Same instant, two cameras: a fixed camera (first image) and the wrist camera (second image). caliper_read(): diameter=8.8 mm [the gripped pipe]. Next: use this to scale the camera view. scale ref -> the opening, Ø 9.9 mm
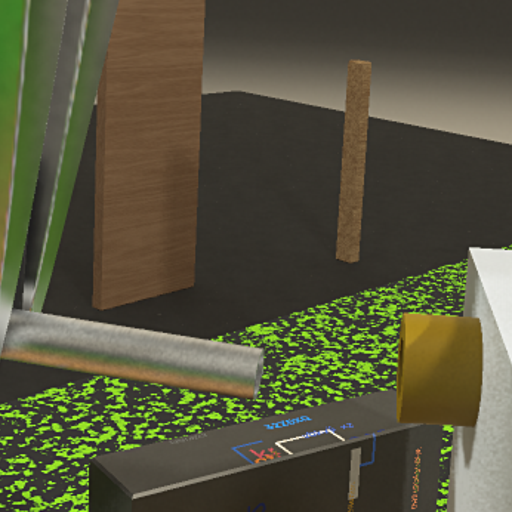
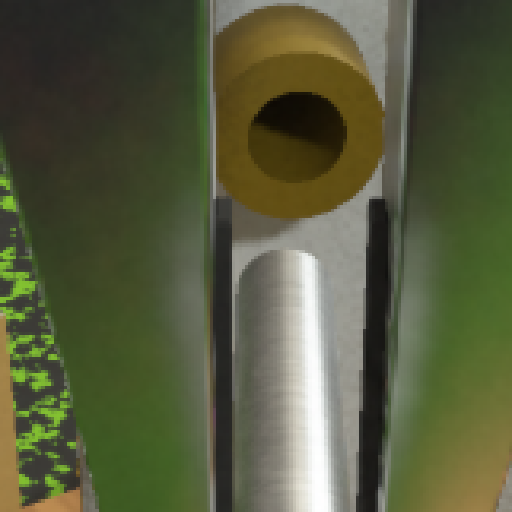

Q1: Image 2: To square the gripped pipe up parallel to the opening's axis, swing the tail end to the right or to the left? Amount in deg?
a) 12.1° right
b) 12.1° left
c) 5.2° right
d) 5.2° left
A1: c
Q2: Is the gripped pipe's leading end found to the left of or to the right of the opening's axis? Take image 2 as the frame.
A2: Left
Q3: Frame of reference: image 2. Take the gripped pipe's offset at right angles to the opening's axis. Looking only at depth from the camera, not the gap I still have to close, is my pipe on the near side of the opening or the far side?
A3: It's on the far side.
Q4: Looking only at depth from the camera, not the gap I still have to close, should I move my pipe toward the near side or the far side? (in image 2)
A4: Toward the near side.
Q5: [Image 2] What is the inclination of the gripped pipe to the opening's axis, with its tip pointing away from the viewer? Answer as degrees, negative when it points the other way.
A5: 5.3
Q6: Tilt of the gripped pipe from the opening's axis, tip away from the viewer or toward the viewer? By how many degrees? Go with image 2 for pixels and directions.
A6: Away, 5.3°
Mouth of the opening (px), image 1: (400, 367)
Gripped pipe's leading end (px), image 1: (258, 374)
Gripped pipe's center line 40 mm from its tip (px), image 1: (32, 337)
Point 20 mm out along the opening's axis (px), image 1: (280, 360)
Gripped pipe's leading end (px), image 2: (284, 292)
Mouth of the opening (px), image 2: (297, 137)
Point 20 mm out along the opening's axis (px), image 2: (325, 228)
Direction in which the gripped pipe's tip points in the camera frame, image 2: [-0.01, -0.53, 0.84]
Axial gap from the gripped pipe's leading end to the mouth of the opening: 0.024 m
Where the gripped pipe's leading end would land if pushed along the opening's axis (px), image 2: (254, 179)
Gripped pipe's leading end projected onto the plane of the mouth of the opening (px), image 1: (397, 382)
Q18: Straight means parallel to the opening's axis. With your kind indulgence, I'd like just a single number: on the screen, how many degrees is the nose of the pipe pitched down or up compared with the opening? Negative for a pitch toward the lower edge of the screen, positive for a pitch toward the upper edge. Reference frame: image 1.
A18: -5.8°
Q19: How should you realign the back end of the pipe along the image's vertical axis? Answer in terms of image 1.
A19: Tilt it down
